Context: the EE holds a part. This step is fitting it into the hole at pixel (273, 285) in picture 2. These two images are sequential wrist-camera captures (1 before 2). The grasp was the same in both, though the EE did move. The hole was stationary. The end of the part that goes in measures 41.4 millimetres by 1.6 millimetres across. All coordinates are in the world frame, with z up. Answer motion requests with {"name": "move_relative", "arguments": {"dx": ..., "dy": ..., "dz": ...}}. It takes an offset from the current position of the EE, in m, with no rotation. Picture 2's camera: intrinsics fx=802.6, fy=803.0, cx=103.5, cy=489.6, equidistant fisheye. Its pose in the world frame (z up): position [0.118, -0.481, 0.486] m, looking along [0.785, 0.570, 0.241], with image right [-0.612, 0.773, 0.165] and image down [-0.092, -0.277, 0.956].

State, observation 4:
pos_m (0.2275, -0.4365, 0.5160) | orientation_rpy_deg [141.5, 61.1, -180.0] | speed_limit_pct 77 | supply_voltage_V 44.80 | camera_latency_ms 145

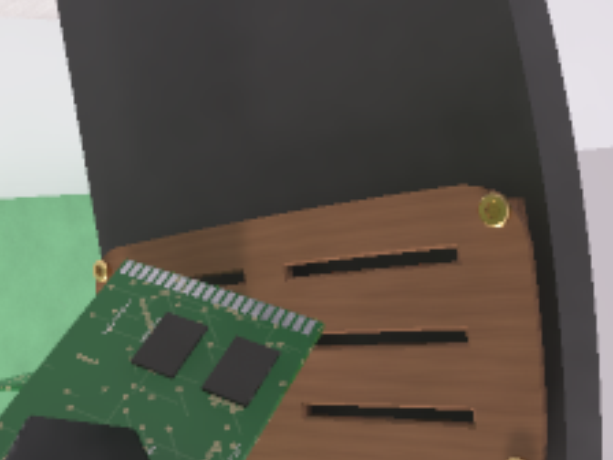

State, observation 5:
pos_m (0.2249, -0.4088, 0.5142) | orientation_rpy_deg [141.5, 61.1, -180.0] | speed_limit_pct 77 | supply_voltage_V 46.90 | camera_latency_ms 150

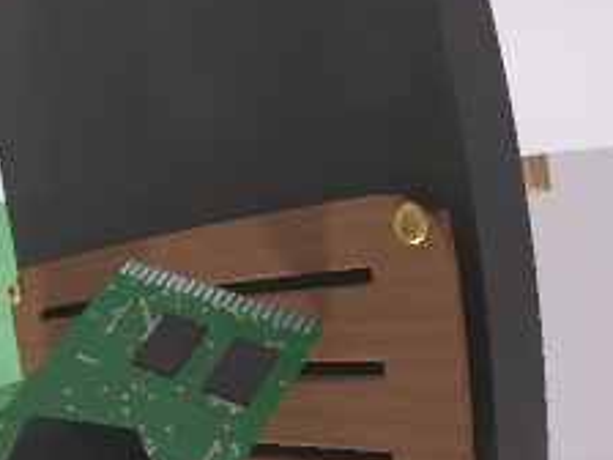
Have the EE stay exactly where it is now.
{"name": "move_relative", "arguments": {"dx": 0.0000, "dy": 0.0000, "dz": 0.0000}}
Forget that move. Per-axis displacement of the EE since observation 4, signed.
(-0.0026, 0.0277, -0.0018)
